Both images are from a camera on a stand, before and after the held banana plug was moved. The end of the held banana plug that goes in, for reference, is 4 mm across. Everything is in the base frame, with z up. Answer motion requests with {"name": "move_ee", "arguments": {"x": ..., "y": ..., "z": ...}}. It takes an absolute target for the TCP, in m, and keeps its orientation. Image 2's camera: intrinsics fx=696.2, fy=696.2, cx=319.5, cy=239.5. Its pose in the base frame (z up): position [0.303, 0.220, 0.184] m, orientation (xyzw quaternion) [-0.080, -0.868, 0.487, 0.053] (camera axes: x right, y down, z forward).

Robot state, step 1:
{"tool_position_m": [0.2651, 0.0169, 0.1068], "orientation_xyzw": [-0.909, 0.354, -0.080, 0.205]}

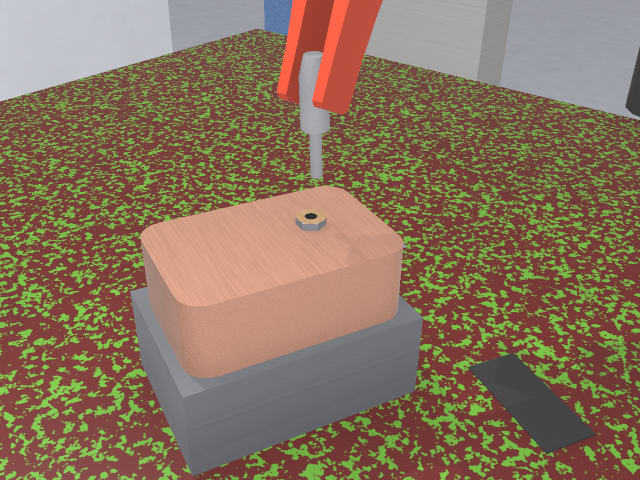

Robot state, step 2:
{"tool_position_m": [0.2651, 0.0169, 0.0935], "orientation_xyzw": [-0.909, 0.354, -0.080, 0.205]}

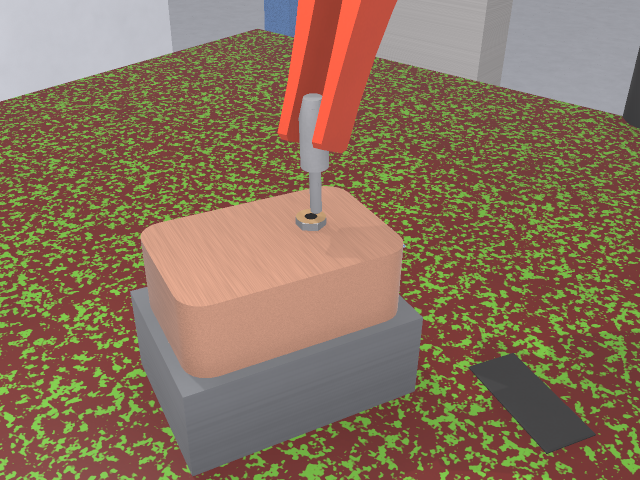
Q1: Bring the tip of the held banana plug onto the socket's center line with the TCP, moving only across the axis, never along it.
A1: {"name": "move_ee", "arguments": {"x": 0.2667, "y": 0.0158, "z": 0.0935}}

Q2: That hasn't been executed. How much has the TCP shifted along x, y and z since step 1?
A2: [0.0000, 0.0000, -0.0133]

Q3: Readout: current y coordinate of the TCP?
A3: 0.0169 m
